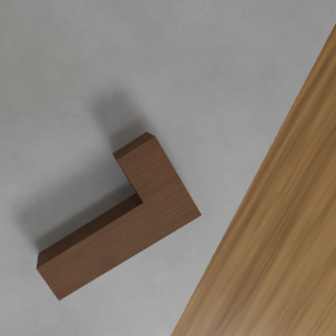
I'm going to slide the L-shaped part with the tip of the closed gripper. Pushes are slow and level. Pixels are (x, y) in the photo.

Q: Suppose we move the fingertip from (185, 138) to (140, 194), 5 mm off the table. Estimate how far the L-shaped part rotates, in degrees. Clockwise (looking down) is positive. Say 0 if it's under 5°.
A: 0
